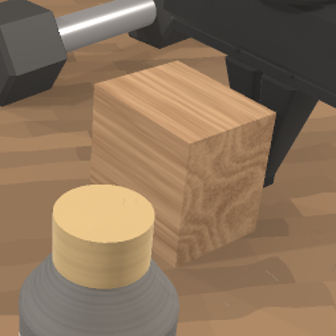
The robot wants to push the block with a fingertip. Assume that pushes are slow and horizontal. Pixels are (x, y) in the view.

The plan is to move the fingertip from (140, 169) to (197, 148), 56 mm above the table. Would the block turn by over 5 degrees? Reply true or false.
true
